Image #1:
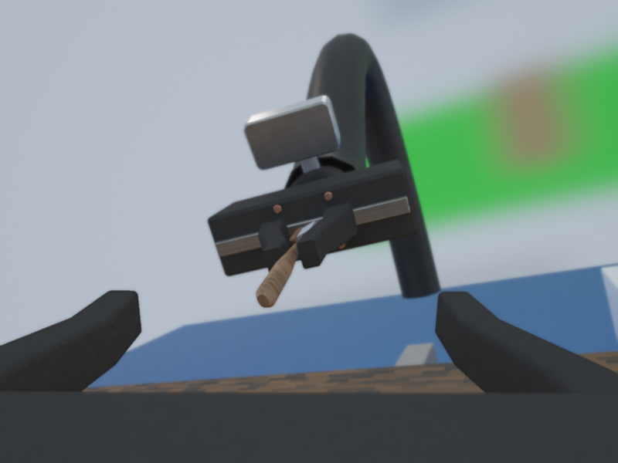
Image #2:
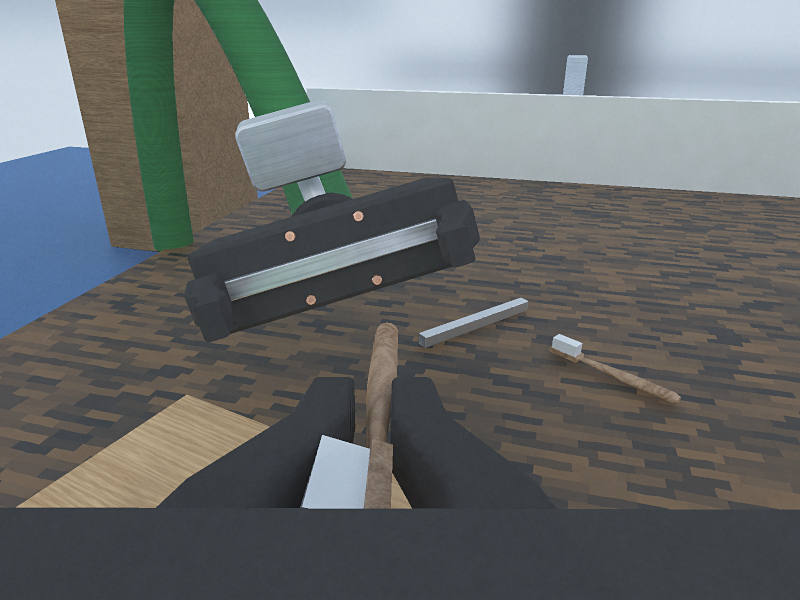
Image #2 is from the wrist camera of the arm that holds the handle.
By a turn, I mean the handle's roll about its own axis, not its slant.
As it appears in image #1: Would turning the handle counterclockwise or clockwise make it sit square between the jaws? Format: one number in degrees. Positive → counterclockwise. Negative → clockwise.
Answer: -18
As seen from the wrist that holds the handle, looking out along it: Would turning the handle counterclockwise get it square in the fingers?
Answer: Yes
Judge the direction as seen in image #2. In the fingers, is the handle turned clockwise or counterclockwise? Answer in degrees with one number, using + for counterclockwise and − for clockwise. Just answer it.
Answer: -18
